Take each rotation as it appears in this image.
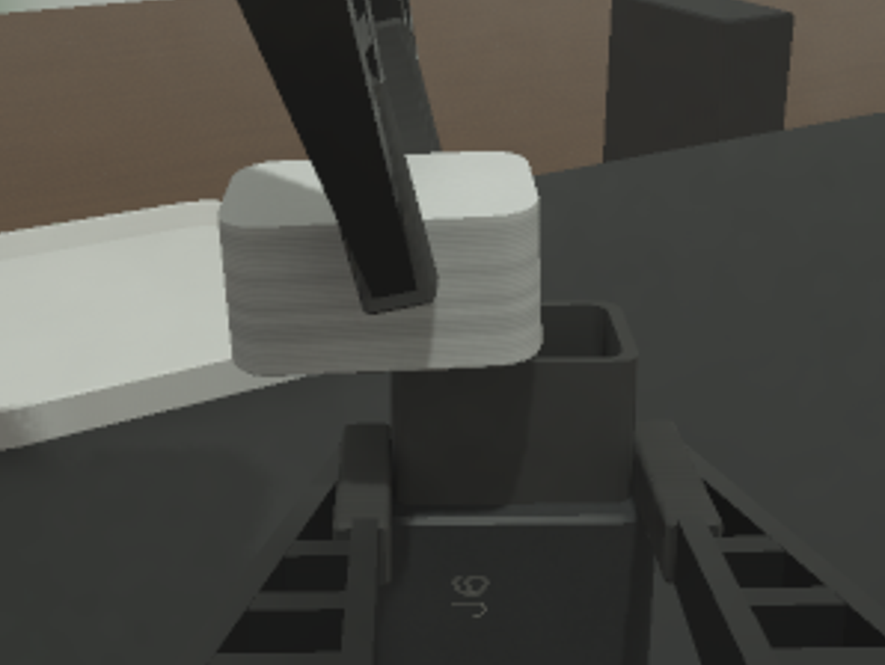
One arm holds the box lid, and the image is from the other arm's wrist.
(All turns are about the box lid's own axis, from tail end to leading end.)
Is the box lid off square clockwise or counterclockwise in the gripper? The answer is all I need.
Counterclockwise
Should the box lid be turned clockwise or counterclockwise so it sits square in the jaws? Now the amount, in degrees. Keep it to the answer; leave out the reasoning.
Clockwise, 5°
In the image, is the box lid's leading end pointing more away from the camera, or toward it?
Away
